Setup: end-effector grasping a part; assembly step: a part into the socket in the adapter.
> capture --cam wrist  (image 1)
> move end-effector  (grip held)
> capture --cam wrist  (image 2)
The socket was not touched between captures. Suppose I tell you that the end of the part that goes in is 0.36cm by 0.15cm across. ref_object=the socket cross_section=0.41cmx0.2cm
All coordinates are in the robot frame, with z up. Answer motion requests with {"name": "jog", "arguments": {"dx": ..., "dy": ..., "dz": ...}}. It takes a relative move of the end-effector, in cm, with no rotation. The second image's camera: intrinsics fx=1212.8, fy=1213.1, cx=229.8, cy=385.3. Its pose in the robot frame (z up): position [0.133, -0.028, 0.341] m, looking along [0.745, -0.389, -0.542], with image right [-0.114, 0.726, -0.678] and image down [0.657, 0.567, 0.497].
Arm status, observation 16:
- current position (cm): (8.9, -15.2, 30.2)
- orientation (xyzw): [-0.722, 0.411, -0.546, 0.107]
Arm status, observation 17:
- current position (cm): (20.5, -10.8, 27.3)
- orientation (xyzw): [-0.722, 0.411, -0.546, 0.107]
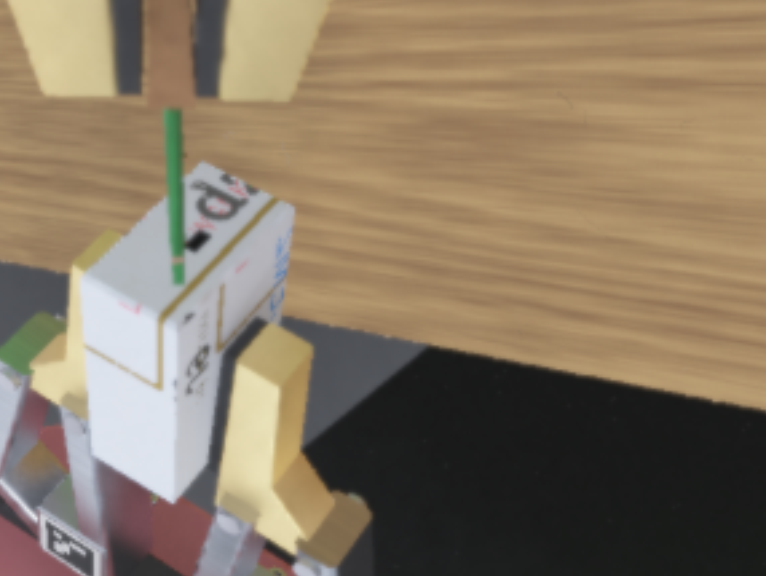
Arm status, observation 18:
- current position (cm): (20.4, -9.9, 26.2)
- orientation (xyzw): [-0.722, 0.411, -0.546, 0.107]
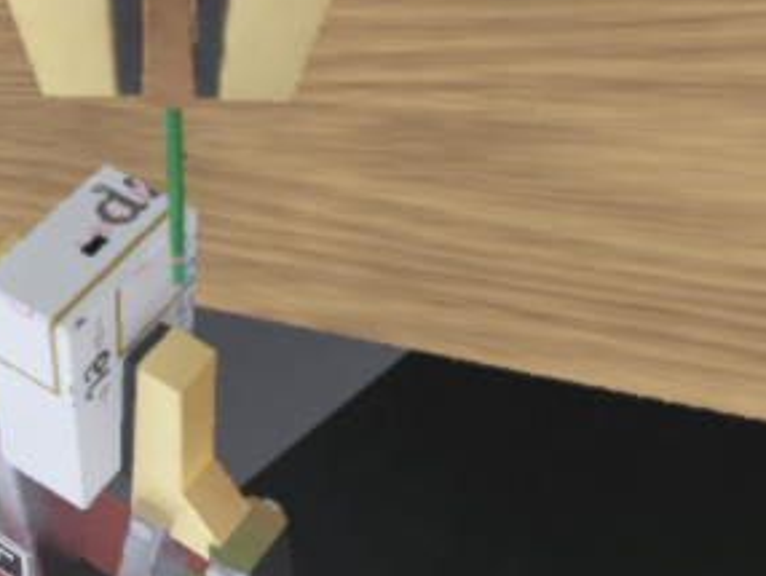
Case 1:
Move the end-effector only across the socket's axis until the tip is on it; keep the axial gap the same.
{"name": "jog", "arguments": {"dx": 0.0, "dy": -1.8, "dz": -0.2}}
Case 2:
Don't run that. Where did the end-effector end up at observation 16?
(8.9, -15.2, 30.2)
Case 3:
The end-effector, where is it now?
(20.4, -9.9, 26.2)
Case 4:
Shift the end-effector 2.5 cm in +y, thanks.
{"name": "jog", "arguments": {"dx": 0.0, "dy": 2.5, "dz": 0.0}}
